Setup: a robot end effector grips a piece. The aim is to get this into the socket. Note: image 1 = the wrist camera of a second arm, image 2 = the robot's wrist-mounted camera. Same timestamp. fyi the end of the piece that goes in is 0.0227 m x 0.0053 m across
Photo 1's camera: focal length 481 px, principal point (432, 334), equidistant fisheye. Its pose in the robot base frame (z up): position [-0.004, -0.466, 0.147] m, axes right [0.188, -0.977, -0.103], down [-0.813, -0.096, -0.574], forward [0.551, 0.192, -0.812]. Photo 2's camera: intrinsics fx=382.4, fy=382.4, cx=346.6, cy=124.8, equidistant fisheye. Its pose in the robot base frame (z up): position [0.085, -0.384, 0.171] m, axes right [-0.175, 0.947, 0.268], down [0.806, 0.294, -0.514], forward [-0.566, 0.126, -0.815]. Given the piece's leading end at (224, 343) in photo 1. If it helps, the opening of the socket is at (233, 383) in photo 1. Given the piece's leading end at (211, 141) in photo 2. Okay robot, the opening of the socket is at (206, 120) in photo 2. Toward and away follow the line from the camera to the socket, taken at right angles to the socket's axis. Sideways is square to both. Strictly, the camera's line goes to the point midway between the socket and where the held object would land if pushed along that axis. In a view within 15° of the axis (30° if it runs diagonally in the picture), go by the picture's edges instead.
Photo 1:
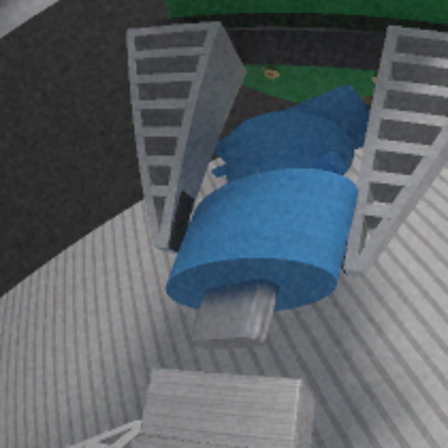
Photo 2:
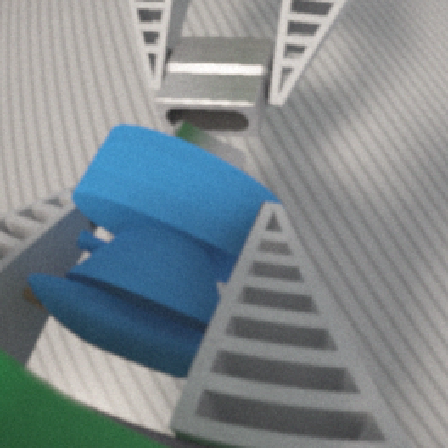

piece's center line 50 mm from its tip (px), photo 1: (284, 158)
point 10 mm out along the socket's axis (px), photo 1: (241, 338)
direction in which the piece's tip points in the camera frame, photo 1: [-0.12, 0.92, -0.36]
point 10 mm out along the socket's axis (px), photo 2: (198, 145)
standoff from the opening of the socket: 8 mm
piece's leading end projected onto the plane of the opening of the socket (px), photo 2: (217, 120)
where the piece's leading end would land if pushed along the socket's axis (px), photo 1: (217, 382)
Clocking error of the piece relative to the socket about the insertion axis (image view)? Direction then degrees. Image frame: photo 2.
CW 30 deg
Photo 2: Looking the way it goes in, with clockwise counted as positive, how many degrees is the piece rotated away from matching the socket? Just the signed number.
+30
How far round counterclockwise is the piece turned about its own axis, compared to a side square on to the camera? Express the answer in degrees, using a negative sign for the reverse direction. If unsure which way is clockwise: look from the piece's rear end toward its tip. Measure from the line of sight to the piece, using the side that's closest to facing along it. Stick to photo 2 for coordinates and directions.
-4
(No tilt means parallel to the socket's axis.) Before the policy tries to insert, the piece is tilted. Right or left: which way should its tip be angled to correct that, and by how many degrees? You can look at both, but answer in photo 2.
Left, 6 degrees
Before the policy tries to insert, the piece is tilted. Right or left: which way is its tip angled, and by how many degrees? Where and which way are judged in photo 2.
Right, 6 degrees
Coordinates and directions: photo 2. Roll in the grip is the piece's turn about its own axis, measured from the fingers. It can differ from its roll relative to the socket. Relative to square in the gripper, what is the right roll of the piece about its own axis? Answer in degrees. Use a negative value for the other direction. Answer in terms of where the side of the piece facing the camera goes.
+30
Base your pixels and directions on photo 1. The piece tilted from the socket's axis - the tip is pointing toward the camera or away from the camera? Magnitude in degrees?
away, 4°
